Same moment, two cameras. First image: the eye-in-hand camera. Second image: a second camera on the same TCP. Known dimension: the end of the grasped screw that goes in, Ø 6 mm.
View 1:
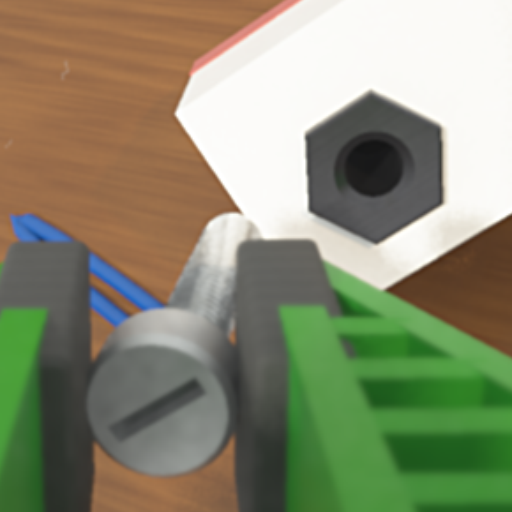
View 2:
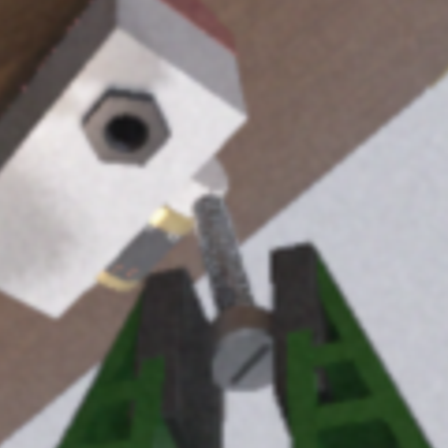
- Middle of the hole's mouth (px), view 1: (374,171)
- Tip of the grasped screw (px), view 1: (233,242)
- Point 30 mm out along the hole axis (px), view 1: (385,246)
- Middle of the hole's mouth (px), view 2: (126,133)
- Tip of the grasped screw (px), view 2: (208,207)
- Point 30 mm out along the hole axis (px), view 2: (127,231)
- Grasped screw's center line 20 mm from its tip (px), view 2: (228,280)
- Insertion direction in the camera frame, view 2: [-0.09, -0.65, 0.76]
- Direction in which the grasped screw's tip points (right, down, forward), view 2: [-0.17, -0.59, 0.79]
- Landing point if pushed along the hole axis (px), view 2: (197,112)
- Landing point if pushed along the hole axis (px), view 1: (247,169)
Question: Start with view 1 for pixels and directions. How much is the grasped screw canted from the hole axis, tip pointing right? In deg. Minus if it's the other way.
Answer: 5
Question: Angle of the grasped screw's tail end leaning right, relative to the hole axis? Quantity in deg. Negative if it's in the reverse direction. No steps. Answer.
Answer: -5
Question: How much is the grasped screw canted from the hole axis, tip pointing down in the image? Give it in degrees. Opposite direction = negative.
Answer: -2
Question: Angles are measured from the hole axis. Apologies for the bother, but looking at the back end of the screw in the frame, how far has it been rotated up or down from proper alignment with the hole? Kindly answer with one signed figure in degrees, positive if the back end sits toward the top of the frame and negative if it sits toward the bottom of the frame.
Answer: -2°
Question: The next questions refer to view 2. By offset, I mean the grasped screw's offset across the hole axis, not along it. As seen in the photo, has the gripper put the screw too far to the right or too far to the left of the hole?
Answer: It has put it too far to the right.
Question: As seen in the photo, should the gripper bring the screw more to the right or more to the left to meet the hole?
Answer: It should bring it more to the left.
